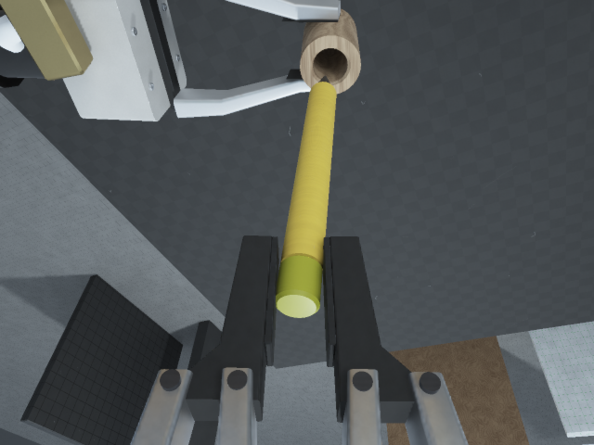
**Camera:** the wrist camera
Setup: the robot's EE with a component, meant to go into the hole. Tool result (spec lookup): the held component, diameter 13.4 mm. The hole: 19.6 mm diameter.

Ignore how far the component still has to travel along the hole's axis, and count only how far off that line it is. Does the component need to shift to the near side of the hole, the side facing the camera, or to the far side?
far

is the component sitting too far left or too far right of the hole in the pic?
too far left

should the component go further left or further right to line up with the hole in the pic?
further right

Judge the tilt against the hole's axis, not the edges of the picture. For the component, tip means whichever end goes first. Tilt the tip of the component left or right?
Left
